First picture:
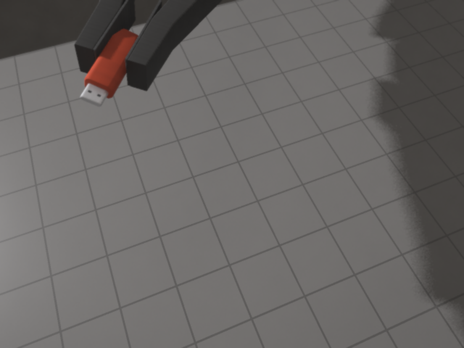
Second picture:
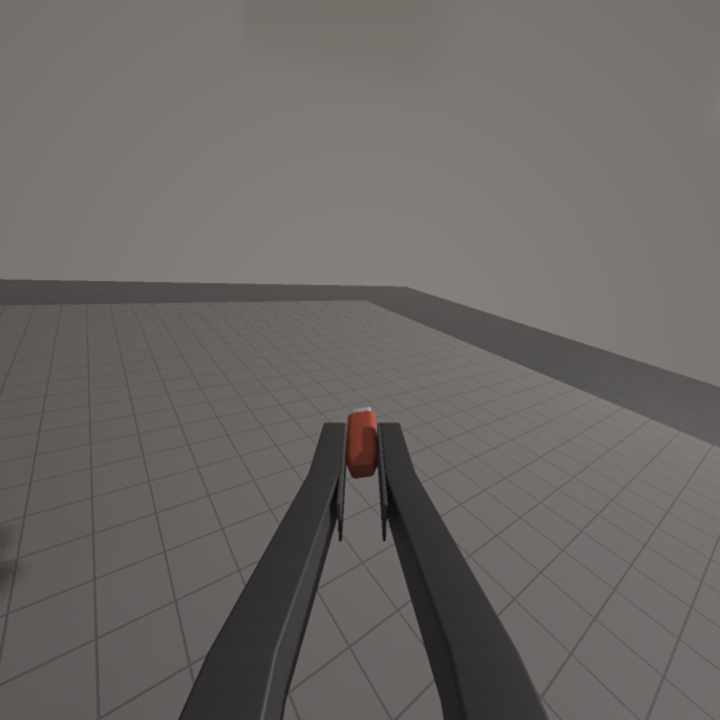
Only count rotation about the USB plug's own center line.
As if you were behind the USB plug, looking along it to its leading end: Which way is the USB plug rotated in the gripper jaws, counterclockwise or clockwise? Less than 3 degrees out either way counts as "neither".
counterclockwise

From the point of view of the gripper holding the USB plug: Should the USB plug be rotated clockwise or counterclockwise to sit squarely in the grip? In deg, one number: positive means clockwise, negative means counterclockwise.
10.8

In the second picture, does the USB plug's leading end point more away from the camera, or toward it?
away

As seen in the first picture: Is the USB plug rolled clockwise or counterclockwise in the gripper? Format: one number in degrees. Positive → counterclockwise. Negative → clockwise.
-10.8
